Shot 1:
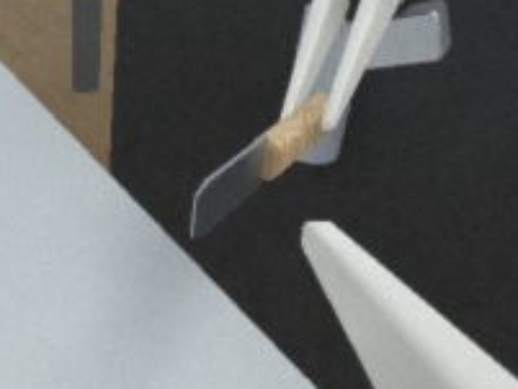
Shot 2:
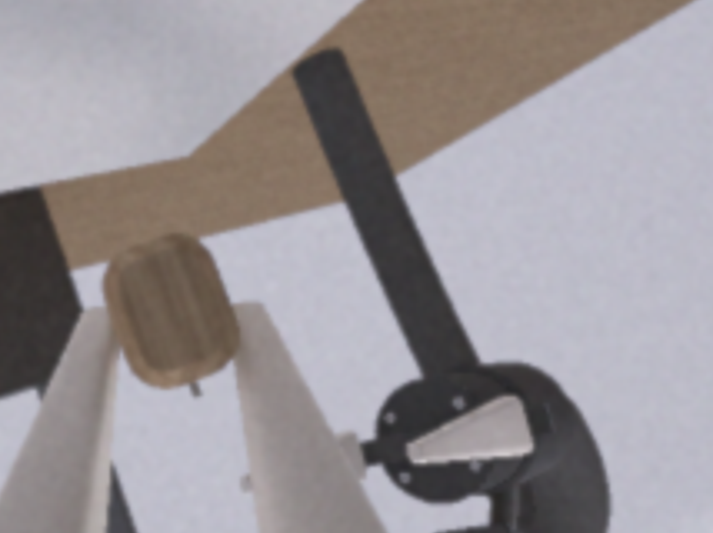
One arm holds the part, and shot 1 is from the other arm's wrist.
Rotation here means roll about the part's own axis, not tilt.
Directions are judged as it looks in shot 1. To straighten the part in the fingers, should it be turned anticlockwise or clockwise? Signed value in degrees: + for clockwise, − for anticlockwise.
-18

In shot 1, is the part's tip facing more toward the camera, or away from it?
toward
